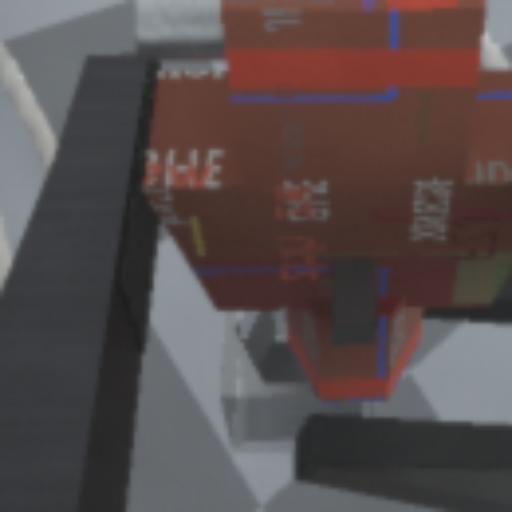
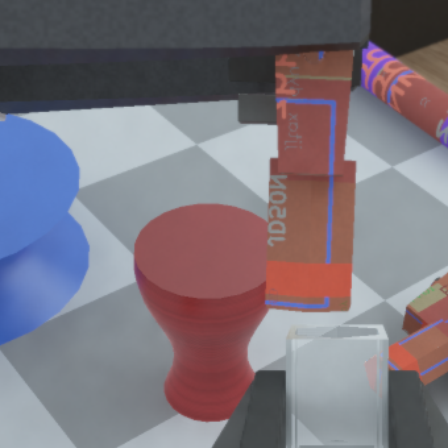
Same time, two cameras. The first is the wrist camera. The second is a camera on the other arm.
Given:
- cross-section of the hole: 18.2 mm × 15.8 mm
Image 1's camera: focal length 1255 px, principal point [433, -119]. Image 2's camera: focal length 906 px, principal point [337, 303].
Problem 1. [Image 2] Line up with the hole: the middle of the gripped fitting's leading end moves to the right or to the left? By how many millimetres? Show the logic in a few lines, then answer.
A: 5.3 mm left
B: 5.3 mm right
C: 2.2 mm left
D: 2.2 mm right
Tip at [308, 307], hole at [337, 331]
Gap along the axis ≈ 5.4 mm
Pushed straight in, it lands at [308, 337]
Its miss has a component of 28.3 px to the left
Scale that way ≈ 5.35 px/mm
Offset = 28.3 / 5.35 = 5.3 mm
Answer: B
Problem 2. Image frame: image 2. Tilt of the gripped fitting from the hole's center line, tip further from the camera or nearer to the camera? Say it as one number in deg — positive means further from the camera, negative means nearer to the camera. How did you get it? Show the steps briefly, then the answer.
If it were straight, the gripped fitting would be seen about 84° from end-on
It's seen about 84° from end-on
Its rear end leans 84 - 84 = 0°
Answer: 0
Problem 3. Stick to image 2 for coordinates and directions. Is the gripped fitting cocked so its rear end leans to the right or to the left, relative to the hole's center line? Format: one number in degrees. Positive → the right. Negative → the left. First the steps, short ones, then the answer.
Tip at [308, 307]
30 mm back along its center line: [314, 140]
If it were straight, that would be at [308, 140]
The difference has a component of 6.4 px to the right
At about 5.6 px/mm, that's 6.4 / 5.6 = 1.1 mm
Its rear end leans asin(1.1 / 30) = 2° that way, so its tip points to the left
Answer: 2
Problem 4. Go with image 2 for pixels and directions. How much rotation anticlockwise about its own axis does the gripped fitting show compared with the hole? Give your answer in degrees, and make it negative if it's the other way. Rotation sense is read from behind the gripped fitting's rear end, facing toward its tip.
0
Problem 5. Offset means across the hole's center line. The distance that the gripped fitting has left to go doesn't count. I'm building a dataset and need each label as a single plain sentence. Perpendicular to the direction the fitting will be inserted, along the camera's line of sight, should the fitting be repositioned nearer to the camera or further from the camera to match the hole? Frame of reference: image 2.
It should be repositioned further from the camera.
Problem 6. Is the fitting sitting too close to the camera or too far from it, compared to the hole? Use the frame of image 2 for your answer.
Too close
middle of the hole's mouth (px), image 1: [299, 326]
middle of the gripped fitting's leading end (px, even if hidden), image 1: [354, 347]
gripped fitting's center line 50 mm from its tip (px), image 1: [354, 150]
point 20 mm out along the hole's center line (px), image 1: [294, 265]
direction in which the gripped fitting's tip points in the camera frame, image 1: [-0.05, 0.68, 0.73]
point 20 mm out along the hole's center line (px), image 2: [337, 226]
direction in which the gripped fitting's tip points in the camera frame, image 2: [-0.04, 0.99, 0.10]
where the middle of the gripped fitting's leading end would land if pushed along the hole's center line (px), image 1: [354, 362]
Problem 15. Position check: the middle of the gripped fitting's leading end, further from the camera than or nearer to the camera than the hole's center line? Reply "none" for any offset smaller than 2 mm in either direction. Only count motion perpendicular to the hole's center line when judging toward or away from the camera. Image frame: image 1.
nearer
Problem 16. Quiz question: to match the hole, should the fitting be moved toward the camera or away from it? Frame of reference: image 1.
Away from it
